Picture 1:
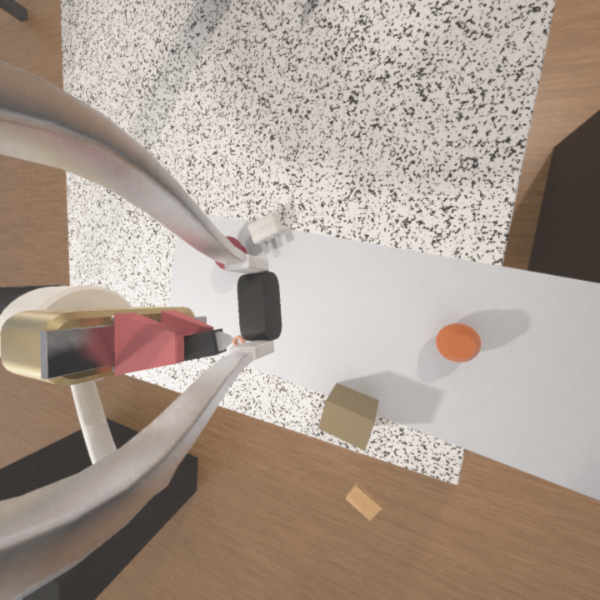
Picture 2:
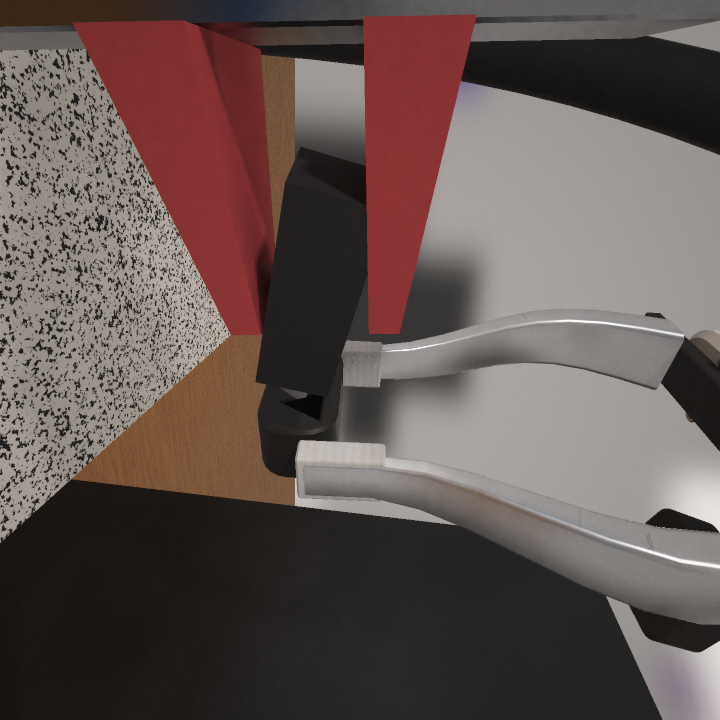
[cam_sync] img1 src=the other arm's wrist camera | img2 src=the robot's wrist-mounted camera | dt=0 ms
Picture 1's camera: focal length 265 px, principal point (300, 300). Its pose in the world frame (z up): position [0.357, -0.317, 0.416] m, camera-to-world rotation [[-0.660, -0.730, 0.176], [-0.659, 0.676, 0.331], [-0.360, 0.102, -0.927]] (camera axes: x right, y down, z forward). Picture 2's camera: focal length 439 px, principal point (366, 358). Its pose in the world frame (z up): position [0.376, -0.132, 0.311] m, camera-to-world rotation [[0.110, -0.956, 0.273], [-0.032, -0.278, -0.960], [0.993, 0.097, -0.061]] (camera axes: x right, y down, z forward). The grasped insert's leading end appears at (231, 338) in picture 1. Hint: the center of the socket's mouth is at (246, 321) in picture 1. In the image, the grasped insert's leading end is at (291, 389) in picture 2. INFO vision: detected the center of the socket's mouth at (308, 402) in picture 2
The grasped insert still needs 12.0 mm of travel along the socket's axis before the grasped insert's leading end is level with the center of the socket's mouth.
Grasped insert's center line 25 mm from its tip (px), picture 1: (192, 346)
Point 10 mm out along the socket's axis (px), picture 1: (231, 322)
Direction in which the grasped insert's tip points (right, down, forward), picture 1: [0.97, -0.21, -0.14]
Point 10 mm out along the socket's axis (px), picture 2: (307, 370)
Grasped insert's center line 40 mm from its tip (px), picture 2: (330, 223)
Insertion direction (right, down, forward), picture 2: [-0.05, 0.82, 0.58]
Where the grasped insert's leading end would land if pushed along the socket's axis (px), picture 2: (293, 429)
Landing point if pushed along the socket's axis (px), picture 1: (249, 338)
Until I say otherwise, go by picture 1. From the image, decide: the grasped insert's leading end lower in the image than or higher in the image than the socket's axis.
Lower
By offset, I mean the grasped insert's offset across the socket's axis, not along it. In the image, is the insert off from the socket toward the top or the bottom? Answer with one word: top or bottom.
bottom
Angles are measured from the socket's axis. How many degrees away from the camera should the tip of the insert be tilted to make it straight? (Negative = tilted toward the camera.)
-12°
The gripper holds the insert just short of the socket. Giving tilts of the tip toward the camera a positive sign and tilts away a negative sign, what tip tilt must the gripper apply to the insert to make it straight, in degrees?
+12°
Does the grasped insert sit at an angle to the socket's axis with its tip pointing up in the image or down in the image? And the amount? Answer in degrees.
Up, 9°
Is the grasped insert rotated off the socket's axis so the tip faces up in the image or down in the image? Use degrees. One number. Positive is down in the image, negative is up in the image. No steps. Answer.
-9
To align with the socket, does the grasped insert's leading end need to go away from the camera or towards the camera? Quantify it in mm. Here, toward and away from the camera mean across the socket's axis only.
Towards, 3.2 mm
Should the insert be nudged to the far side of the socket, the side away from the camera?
No
